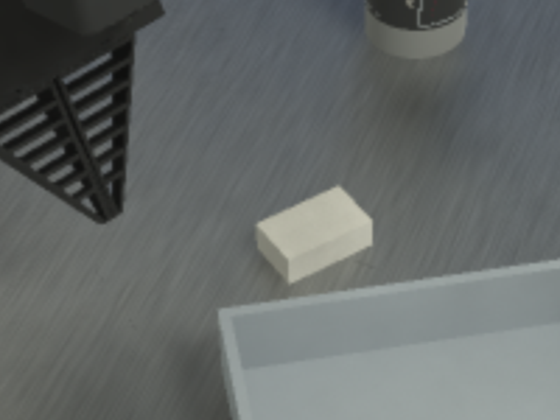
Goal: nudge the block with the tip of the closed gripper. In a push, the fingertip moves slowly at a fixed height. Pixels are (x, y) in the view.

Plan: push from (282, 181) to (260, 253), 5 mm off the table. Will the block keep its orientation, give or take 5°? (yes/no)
no
